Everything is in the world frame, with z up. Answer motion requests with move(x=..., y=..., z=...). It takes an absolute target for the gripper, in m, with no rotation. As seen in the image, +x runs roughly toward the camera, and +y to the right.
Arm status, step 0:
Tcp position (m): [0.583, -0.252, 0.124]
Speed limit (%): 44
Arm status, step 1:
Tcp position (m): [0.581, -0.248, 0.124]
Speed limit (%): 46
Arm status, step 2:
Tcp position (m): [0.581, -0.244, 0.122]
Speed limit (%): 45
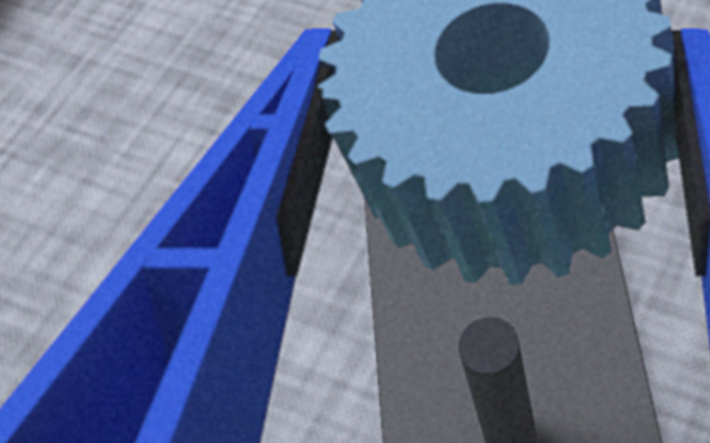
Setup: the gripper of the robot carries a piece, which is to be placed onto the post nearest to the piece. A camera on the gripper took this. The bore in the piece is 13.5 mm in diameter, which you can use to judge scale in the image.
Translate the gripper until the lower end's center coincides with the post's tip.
move(x=0.577, y=-0.255, z=0.055)
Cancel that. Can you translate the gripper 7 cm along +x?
move(x=0.651, y=-0.244, z=0.122)
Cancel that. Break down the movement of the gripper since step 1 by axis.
[0.000, 0.004, -0.002]
